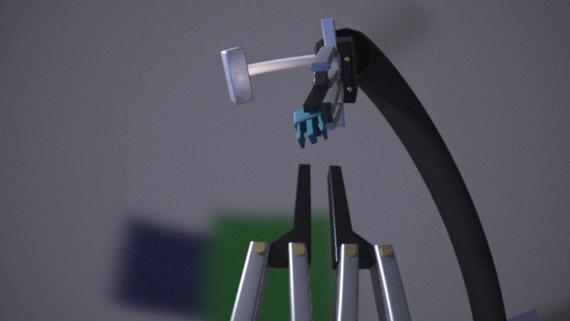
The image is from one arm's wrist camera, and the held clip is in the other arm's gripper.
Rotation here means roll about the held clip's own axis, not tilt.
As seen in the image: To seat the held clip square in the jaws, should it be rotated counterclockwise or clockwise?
clockwise
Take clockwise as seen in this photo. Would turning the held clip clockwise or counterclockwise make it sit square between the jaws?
clockwise
